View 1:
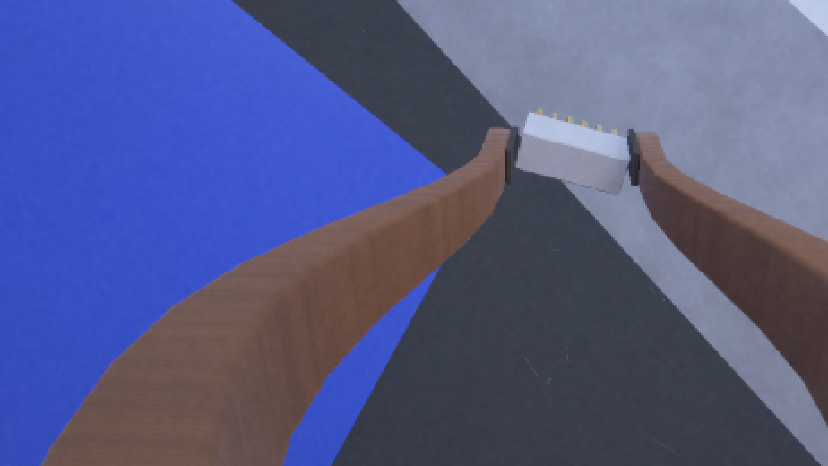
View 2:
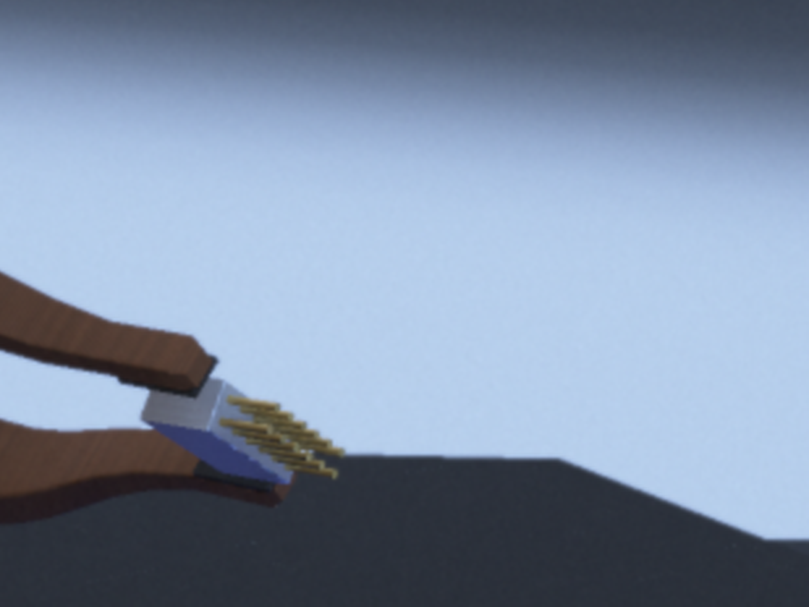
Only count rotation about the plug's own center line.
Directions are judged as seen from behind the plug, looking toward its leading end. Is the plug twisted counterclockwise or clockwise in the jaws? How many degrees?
14° clockwise
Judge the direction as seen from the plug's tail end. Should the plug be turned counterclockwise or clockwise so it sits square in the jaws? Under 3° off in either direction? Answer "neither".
counterclockwise
